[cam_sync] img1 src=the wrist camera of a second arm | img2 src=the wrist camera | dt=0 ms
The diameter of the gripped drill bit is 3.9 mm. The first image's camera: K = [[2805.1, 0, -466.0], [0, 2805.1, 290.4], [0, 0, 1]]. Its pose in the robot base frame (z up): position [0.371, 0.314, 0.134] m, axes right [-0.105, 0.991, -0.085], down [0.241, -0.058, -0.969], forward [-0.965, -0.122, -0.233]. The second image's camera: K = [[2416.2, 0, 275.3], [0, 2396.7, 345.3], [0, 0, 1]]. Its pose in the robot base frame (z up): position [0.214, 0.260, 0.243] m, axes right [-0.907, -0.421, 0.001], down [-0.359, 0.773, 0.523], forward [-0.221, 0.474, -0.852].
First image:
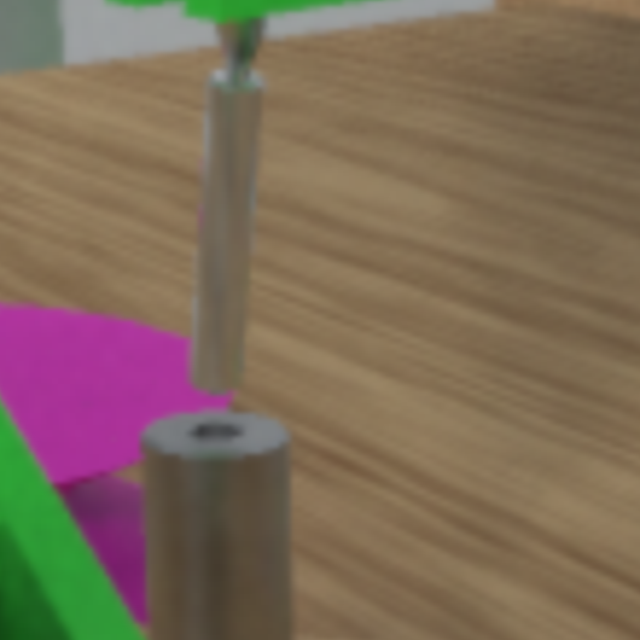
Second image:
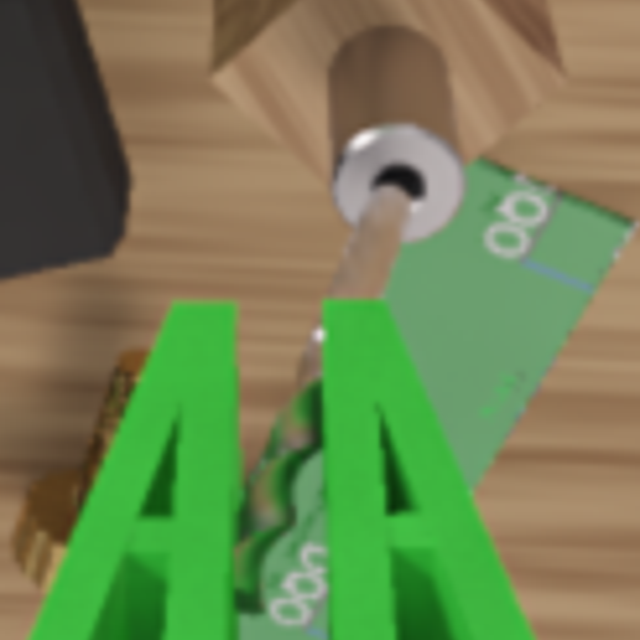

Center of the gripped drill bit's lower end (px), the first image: (214, 385)
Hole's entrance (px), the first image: (214, 430)
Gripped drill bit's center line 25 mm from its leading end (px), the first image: (236, 69)
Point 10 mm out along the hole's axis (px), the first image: (210, 300)
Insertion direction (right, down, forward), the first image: [0.09, 0.97, 0.23]
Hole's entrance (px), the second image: (398, 188)
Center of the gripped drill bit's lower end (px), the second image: (389, 206)
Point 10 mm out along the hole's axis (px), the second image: (404, 248)
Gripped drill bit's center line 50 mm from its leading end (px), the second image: (252, 556)
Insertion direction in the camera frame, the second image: [0.00, -0.52, 0.85]
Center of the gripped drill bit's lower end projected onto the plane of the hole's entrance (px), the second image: (387, 184)
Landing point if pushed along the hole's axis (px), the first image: (216, 434)

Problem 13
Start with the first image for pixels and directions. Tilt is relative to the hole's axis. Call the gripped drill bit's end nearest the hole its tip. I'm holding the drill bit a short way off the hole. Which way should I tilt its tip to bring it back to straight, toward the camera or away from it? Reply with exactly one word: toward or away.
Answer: toward

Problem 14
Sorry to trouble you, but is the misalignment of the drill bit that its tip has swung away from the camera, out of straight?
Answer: Yes

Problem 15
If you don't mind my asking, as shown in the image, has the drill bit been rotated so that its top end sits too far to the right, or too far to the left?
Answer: Its top end sits 5° too far to the right.

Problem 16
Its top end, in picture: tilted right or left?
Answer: right

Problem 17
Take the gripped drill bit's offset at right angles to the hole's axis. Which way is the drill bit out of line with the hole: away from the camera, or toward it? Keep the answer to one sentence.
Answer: It is out of line toward the camera.

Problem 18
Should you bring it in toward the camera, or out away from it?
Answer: Out away from it

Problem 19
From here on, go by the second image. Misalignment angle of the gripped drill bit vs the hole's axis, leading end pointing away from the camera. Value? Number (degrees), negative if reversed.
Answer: 3

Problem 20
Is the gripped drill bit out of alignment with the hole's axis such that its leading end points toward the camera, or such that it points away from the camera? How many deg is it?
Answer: Away, 3°

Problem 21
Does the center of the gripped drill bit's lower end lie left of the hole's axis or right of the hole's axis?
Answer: Left

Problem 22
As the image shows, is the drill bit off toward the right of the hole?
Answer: No
